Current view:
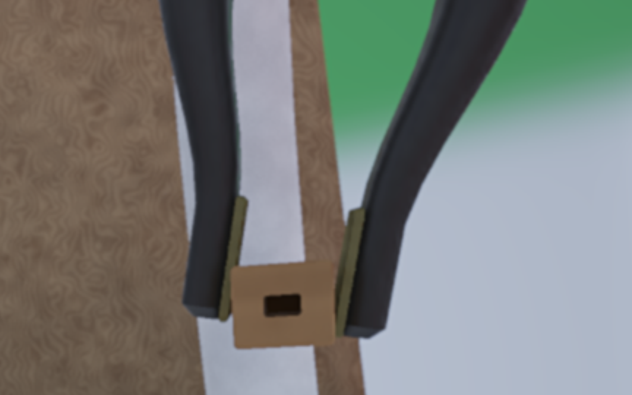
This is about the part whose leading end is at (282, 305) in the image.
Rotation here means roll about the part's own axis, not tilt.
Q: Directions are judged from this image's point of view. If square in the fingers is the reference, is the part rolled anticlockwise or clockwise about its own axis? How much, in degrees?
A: anticlockwise, 11°
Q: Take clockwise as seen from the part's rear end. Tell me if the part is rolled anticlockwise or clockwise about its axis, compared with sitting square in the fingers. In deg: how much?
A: clockwise, 11°
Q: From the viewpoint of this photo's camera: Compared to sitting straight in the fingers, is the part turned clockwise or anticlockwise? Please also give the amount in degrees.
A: anticlockwise, 11°
